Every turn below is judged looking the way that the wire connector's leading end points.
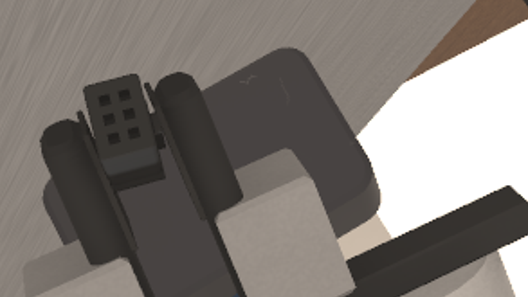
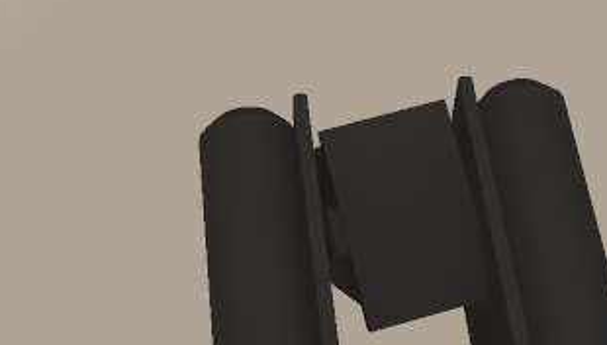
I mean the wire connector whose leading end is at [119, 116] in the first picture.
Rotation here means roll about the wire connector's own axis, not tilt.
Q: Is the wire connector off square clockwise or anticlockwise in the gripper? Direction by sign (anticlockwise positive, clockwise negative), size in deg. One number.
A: 8
